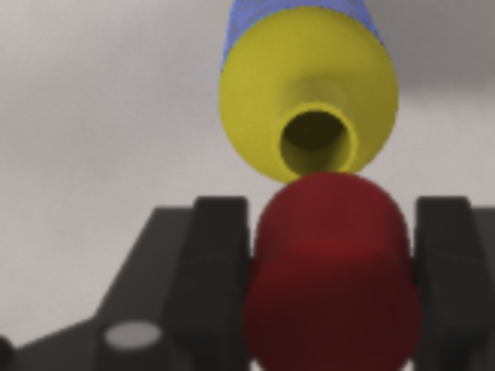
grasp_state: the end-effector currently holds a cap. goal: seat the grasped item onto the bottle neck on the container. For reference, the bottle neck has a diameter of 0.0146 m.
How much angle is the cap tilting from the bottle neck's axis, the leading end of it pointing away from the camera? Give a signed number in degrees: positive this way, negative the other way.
-1.6
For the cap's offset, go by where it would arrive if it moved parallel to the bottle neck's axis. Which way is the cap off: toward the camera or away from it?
Toward the camera, 3 mm.
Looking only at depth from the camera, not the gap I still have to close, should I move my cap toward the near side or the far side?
Toward the far side.
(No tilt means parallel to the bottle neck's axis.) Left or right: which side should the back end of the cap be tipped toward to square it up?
Right
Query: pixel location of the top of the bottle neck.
[315, 145]
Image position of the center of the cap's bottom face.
[332, 244]
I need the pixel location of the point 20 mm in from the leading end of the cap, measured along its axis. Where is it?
[332, 314]
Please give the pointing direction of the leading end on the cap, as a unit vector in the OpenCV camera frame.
[0.00, -0.43, 0.90]
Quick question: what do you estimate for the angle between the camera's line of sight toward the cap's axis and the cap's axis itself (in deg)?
22.5°
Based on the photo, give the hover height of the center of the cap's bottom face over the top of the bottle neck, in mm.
54 mm
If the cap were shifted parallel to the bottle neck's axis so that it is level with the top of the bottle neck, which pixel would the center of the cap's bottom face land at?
[314, 129]
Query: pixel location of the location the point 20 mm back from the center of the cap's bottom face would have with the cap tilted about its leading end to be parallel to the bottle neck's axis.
[341, 308]
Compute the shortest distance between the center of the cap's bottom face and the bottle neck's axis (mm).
3 mm
